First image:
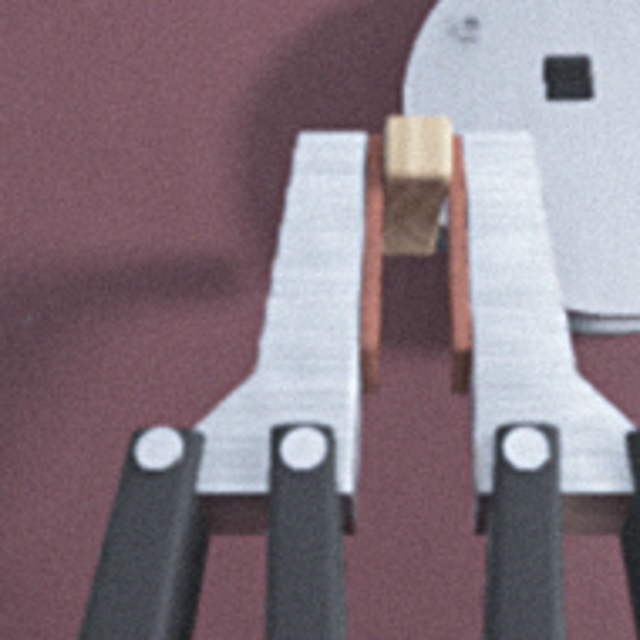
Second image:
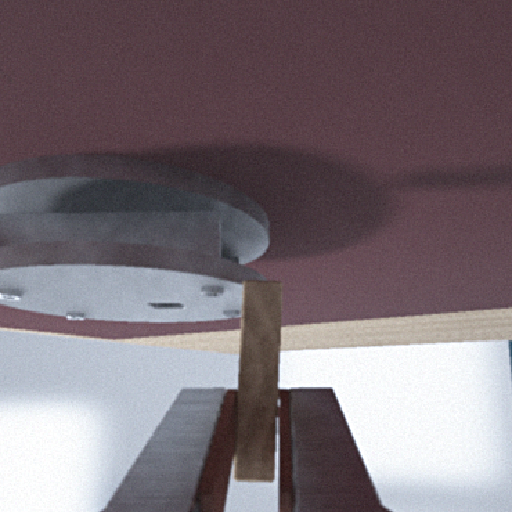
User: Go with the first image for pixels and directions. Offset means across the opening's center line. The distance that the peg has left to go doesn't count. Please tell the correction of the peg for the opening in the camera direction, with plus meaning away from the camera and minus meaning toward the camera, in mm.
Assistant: +32.9 mm

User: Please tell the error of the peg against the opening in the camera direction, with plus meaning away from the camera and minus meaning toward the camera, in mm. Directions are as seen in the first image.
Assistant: -32.9 mm

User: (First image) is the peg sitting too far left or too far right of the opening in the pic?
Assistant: too far left

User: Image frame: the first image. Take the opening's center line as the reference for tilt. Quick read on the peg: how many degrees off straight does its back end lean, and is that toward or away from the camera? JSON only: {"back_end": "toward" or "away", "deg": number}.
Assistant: {"back_end": "away", "deg": 2.2}

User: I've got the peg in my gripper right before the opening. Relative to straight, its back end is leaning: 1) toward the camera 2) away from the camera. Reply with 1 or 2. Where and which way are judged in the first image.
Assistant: 2

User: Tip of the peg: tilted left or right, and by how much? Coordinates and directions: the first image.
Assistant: Left by 2.3°

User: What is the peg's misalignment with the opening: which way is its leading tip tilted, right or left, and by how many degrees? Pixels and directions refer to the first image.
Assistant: Left, 2.3 degrees
